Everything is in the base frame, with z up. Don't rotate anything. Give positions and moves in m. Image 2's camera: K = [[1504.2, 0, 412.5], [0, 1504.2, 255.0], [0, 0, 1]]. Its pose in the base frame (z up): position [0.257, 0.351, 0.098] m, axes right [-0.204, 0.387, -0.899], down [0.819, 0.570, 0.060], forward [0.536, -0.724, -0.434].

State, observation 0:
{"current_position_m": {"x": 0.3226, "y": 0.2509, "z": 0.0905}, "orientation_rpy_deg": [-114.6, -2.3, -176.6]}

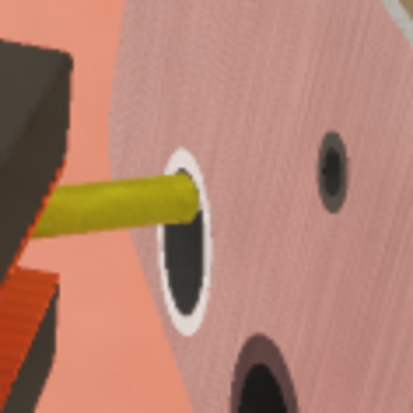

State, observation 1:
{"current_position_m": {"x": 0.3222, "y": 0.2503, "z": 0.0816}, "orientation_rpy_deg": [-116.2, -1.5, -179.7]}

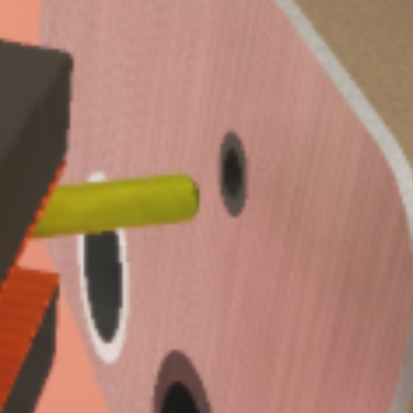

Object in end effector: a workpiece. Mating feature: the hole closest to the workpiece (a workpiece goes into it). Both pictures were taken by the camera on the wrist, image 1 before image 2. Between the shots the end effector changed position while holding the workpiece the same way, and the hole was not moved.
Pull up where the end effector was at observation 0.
{"x": 0.3226, "y": 0.2509, "z": 0.0905}
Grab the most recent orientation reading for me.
[-116.2, -1.5, -179.7]
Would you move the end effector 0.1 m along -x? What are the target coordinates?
{"x": 0.2222, "y": 0.2503, "z": 0.0816}
